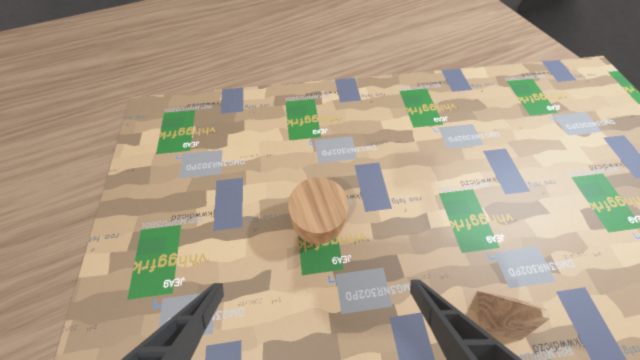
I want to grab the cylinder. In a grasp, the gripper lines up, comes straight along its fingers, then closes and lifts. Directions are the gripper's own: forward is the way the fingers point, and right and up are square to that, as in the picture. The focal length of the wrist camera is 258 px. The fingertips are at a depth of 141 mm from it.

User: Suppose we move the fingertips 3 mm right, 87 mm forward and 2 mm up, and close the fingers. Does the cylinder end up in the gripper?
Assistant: No
